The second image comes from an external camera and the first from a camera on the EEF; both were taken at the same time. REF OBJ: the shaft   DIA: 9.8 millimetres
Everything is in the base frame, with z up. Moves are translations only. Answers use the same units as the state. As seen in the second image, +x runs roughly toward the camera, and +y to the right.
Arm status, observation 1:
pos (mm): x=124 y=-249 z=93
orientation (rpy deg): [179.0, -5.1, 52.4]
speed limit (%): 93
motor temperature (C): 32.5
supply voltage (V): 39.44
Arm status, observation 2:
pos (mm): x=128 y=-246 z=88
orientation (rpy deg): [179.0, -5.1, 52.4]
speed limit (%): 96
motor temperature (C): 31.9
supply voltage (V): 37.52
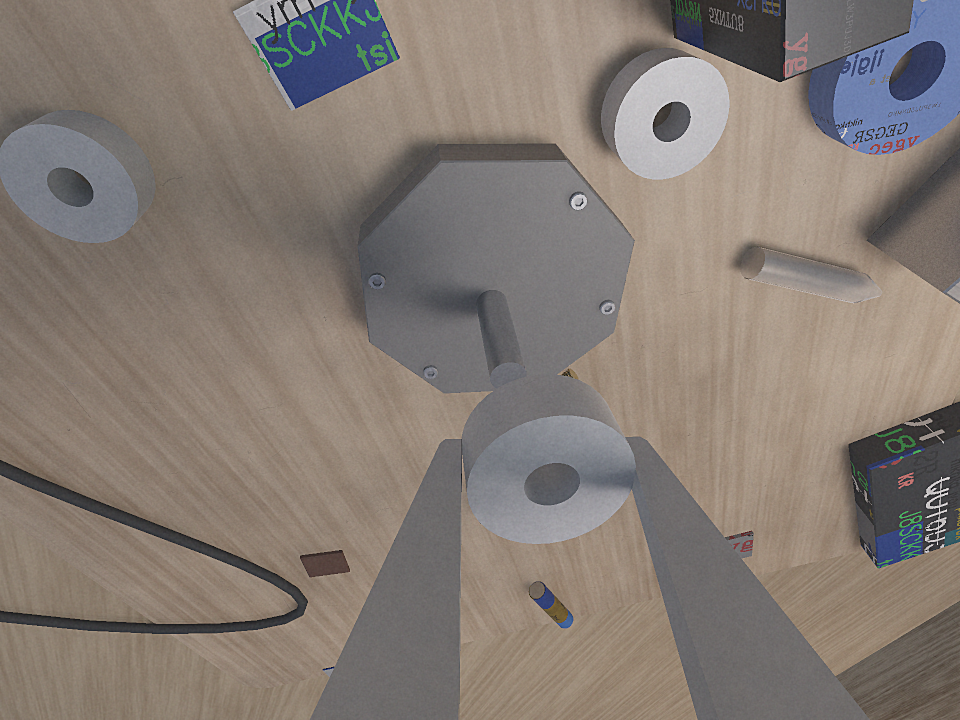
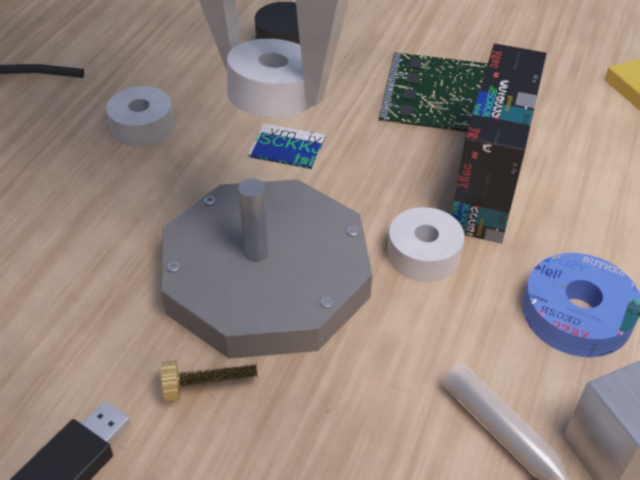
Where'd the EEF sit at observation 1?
x=124 y=-249 z=93
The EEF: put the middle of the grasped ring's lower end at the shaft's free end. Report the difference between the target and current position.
x=10 y=-8 z=-35
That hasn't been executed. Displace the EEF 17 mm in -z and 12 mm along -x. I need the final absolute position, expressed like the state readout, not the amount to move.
x=116 y=-246 z=71
